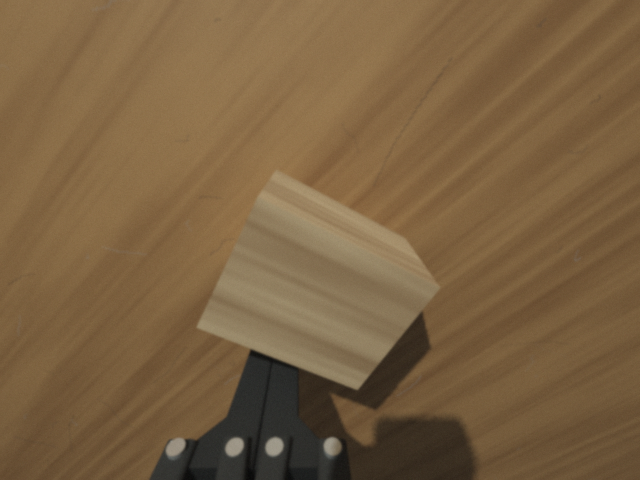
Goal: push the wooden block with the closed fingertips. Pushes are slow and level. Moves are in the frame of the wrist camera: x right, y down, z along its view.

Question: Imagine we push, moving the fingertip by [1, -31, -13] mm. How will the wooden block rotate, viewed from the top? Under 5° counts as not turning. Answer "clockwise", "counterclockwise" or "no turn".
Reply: clockwise
